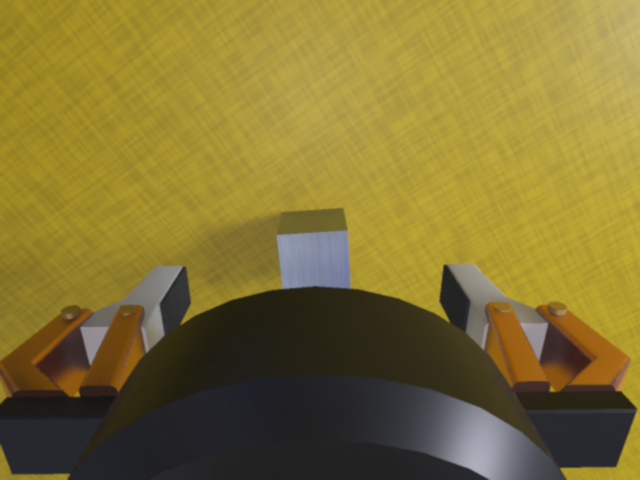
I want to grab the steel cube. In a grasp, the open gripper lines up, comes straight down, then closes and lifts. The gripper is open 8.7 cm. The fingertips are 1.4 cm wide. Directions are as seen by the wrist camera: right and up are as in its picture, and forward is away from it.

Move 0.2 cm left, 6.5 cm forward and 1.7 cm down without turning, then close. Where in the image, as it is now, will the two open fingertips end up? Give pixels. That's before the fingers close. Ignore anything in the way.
(225, 305) and (400, 304)

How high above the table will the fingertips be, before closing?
1.4 cm

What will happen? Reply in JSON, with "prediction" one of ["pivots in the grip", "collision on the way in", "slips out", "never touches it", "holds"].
{"prediction": "never touches it"}
